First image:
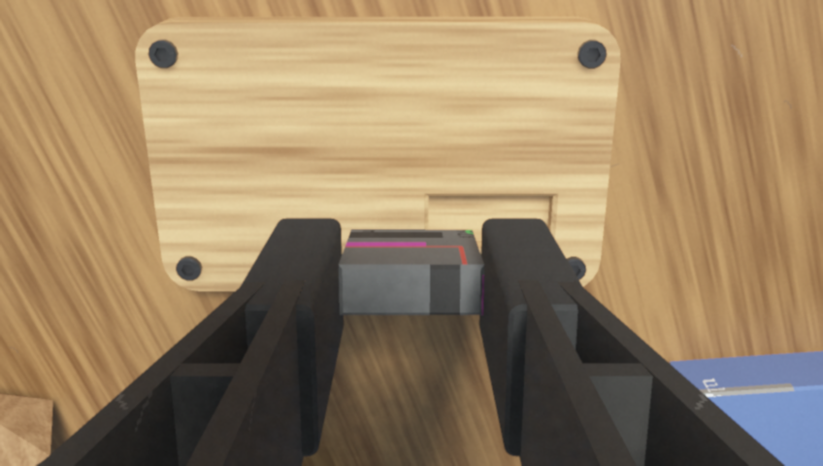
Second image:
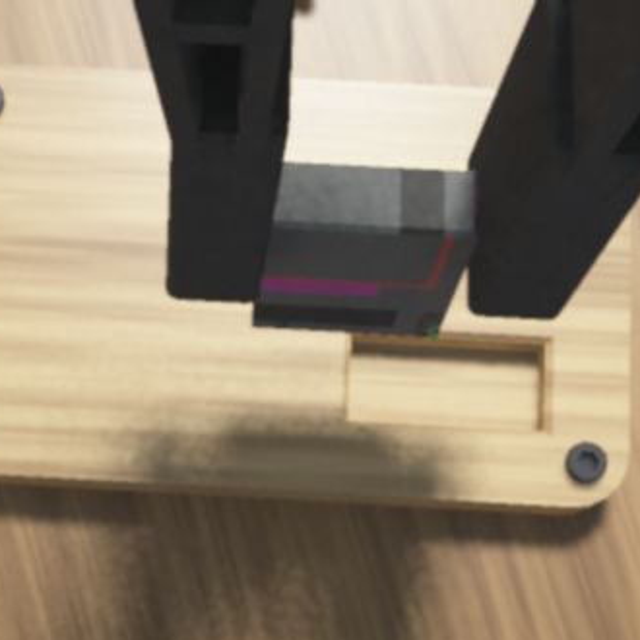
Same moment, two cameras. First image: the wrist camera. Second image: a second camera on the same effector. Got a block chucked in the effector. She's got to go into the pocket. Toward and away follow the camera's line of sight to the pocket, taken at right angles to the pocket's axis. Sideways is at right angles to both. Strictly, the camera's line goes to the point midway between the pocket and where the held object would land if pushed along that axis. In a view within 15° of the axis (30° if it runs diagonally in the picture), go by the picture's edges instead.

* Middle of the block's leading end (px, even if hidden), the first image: (411, 249)
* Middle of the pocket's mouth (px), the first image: (490, 224)
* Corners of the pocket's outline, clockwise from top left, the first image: (428, 197), (553, 197), (549, 250), (428, 249)
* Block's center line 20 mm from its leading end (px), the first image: (411, 282)
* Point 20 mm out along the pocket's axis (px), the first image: (499, 267)
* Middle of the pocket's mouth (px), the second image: (448, 381)
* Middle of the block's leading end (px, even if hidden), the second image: (343, 304)
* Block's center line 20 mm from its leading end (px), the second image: (367, 219)
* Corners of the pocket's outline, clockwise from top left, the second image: (351, 332), (547, 342), (545, 430), (348, 419)
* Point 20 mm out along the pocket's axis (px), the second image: (479, 341)
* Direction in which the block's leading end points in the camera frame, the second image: [0.00, 0.34, 0.94]
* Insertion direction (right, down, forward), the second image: [0.01, 0.17, 0.99]
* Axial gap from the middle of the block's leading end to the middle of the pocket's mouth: 20 mm
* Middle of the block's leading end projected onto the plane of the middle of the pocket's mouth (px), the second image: (325, 348)
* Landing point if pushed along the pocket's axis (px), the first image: (412, 208)
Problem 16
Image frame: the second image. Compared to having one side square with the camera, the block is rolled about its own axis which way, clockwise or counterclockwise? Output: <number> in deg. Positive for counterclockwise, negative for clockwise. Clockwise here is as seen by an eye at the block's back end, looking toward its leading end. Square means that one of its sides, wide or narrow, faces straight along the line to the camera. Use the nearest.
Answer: 13
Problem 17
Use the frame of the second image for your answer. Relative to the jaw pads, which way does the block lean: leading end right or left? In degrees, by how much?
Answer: 0°
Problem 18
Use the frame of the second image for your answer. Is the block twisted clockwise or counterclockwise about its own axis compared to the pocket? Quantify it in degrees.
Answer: 0°
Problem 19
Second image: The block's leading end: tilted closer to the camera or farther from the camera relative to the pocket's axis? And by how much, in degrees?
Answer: Closer, 9°
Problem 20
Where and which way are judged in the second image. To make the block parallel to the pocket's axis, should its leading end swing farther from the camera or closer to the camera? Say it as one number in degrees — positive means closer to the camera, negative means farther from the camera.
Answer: -9
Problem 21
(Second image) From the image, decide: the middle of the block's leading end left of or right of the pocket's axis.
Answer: Left
